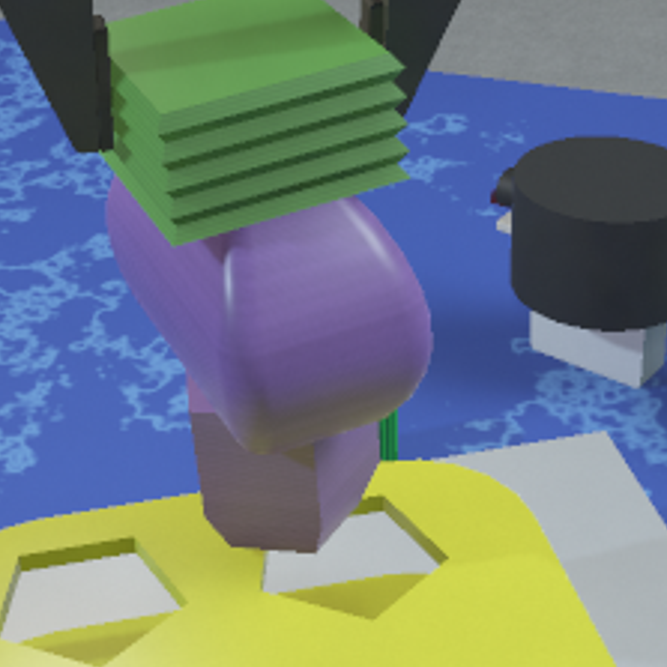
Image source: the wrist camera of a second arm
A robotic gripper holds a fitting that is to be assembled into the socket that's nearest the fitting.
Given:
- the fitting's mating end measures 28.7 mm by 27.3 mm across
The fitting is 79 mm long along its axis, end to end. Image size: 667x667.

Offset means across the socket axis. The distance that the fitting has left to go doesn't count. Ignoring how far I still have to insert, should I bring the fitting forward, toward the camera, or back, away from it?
I should bring it forward.
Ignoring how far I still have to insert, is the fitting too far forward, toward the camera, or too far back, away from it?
It's too far back.
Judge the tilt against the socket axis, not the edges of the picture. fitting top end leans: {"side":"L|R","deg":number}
{"side":"L","deg":3}
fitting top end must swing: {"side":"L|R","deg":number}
{"side":"R","deg":3}
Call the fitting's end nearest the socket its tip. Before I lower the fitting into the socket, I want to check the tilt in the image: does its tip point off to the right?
Yes
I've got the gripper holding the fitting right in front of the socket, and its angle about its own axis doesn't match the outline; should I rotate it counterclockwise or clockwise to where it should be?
Rotate it 10° clockwise.
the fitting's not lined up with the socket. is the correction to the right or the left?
to the right
